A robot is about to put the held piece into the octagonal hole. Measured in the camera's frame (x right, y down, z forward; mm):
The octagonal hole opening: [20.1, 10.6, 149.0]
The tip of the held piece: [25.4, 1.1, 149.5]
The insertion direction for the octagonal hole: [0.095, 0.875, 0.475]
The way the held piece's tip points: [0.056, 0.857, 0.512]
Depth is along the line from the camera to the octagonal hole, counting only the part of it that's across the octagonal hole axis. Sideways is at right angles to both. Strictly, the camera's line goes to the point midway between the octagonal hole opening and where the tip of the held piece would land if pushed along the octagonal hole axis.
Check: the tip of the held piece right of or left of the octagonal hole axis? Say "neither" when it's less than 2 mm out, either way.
right
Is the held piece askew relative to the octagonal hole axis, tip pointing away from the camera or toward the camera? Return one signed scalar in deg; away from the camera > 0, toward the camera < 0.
2
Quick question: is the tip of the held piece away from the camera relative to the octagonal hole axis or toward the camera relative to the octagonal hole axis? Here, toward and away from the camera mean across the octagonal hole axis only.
away
